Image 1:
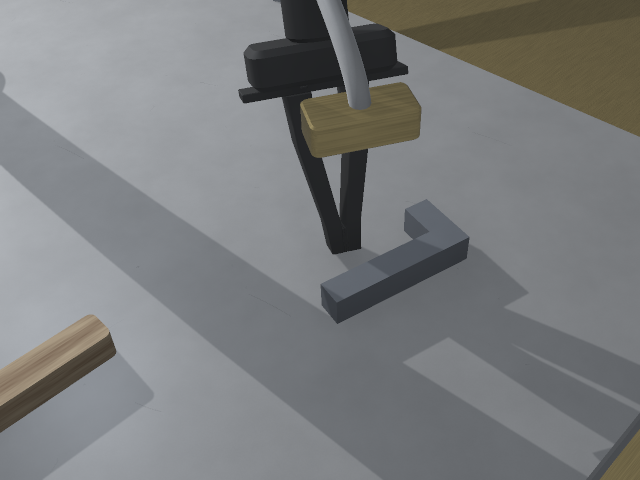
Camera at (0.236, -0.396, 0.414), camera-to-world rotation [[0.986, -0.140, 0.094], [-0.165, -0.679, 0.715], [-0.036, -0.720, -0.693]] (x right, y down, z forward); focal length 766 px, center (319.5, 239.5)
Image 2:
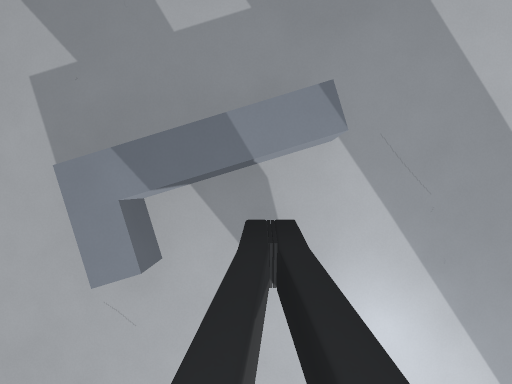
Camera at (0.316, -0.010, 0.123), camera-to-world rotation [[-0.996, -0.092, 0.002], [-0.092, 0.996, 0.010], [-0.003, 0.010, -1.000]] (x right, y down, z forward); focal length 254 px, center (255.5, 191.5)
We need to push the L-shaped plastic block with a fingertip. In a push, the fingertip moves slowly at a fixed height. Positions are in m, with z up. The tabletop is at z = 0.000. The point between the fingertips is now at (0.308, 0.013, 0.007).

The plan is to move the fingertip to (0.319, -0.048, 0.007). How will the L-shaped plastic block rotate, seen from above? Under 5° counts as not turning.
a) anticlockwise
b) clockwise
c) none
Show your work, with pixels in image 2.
The push goes from (270, 240) to (258, 105).
In image 2, it goes mostly up.
The center of mass is at (187, 170).
The push's line passes right of the center of mass.
Pushing up, right of the center of mass, turns it counterclockwise.
Answer: a
